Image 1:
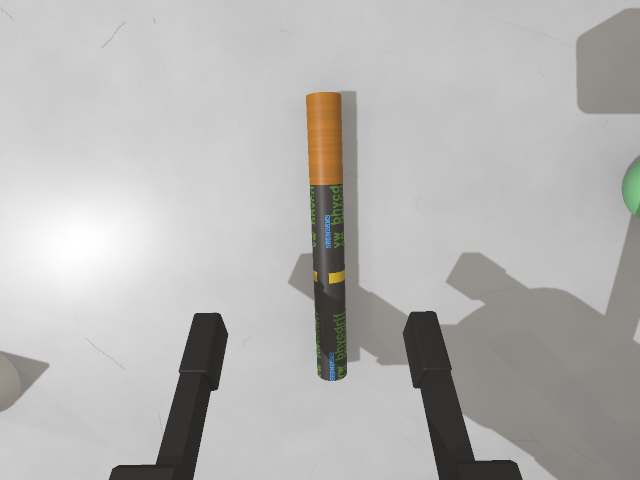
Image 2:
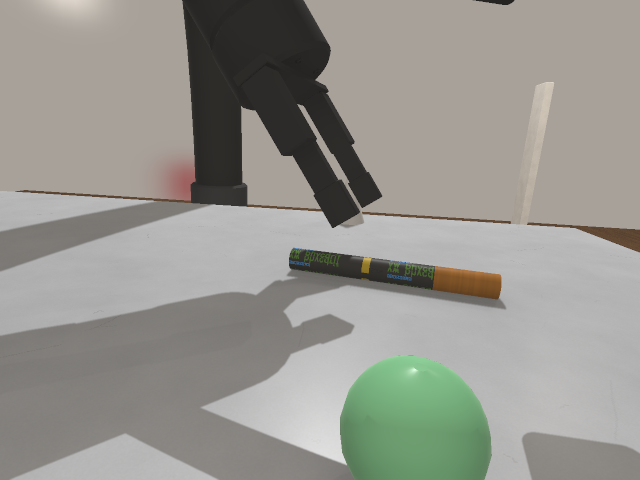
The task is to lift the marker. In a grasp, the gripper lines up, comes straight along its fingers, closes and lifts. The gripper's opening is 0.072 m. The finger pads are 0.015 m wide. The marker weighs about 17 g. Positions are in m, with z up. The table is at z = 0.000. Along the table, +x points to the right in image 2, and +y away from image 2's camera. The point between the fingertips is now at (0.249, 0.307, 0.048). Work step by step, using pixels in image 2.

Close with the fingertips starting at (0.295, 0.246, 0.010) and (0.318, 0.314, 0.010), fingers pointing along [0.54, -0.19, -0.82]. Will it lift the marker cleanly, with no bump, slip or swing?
Open fingertips: (448, 298) and (449, 263)
Their height above the table: 0.010 m
Way in: clear.
The fingers overlap it by 0.013 m from their tips.
Width at the pads: 0.015 m
Once gripped, the pads press on it head-on.
Weight: about 17 g
Center of mass: (388, 271)
The pads can hold that.
Answer: Yes.
